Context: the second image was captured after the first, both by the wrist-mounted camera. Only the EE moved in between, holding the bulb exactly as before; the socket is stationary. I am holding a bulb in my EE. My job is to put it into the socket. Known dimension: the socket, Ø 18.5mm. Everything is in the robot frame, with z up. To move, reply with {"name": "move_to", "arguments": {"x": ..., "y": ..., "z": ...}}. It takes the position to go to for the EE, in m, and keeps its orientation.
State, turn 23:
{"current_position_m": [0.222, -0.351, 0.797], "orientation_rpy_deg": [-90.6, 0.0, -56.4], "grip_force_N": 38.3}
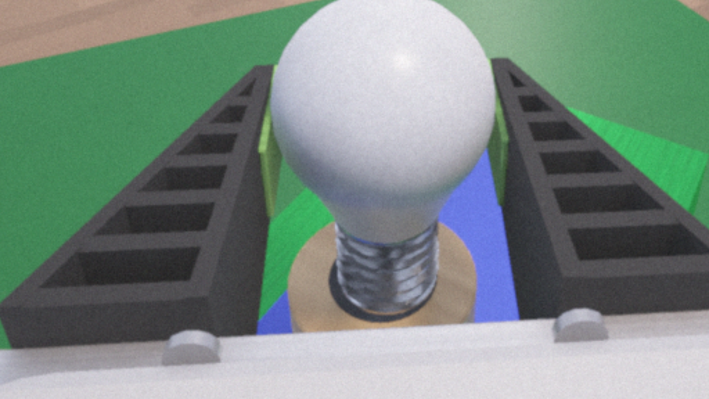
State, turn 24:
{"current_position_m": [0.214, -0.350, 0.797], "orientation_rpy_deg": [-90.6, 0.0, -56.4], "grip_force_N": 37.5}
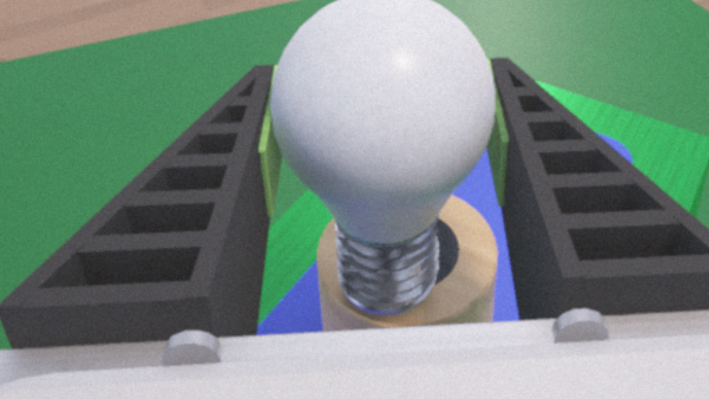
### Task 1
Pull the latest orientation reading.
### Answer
[-90.6, 0.0, -56.4]

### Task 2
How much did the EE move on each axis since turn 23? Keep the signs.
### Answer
[-0.008, 0.001, 0.000]

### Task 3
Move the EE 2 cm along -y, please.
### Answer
{"name": "move_to", "arguments": {"x": 0.214, "y": -0.370, "z": 0.797}}
